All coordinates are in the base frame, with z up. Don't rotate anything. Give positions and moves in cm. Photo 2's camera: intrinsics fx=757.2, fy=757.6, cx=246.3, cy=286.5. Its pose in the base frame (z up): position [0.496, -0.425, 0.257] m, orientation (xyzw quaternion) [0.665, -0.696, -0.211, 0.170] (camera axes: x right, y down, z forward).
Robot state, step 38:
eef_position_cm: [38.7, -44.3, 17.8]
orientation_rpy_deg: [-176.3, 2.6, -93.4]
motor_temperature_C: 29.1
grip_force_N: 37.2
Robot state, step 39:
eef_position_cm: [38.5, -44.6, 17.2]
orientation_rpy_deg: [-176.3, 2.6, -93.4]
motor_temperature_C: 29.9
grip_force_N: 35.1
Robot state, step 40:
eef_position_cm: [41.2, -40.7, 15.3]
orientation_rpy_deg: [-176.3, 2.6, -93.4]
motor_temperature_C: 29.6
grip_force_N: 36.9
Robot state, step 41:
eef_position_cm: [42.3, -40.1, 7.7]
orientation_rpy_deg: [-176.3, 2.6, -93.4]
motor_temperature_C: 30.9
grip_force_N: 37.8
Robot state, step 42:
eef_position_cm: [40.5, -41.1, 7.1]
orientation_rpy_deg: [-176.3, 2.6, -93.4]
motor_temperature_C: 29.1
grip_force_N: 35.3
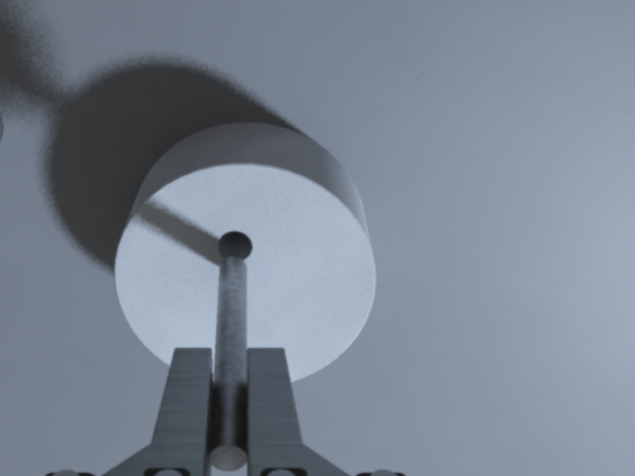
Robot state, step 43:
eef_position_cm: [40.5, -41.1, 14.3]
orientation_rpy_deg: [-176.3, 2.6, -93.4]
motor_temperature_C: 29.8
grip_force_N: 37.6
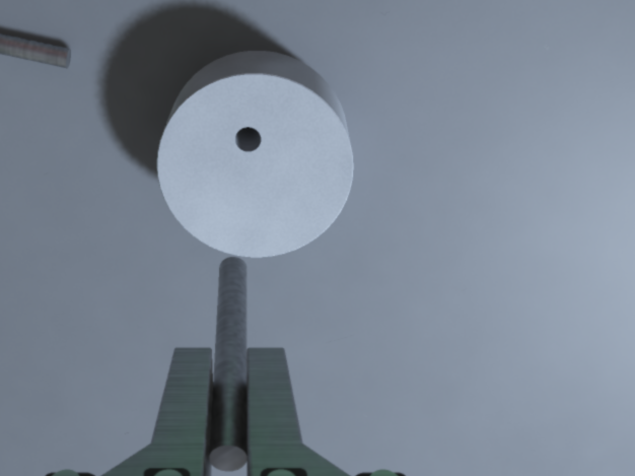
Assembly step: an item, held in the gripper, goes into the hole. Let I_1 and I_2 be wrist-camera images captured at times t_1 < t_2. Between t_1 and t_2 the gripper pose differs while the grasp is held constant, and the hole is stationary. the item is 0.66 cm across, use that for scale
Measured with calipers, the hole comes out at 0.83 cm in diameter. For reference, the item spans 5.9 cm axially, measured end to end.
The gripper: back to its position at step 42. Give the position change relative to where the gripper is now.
[0.0, 0.0, -7.2]
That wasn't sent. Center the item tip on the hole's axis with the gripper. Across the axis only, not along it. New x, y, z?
[40.9, -41.2, 14.3]
